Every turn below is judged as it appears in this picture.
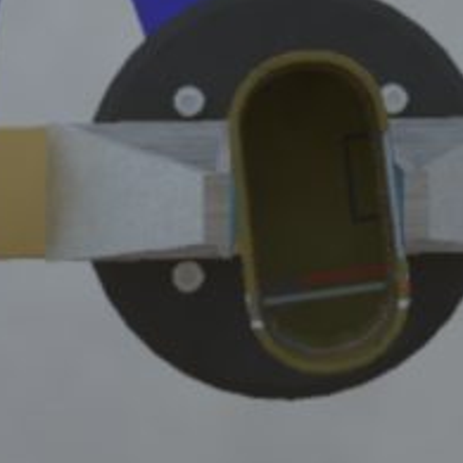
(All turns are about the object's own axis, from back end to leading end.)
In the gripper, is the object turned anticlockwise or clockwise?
Anticlockwise
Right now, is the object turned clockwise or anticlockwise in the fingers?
Anticlockwise
